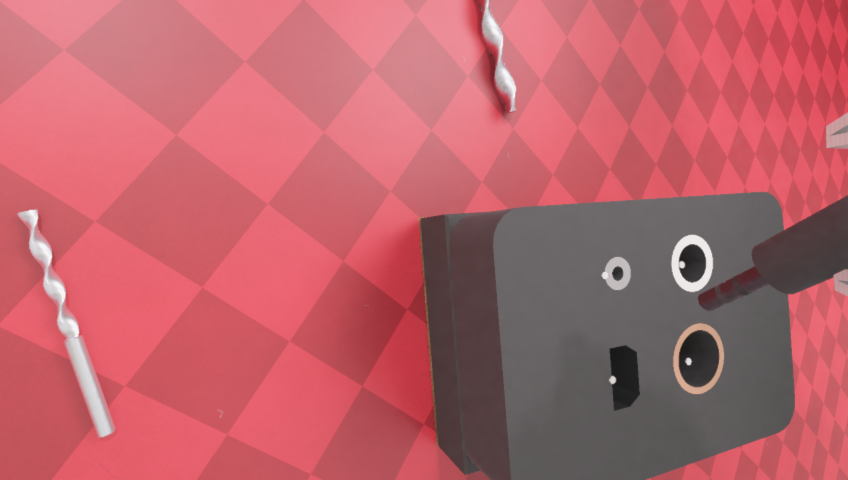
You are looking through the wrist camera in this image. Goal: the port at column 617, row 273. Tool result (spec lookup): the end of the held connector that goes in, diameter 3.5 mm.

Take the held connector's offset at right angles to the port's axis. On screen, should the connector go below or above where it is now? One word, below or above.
above
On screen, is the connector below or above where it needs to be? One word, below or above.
below
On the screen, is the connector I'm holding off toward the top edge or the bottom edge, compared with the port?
bottom
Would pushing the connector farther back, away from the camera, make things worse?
No
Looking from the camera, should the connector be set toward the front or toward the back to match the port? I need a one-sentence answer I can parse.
It should be set toward the back.
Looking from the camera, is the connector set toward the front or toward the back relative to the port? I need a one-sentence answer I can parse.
It is set toward the front.
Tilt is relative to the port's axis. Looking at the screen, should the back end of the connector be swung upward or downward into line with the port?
downward
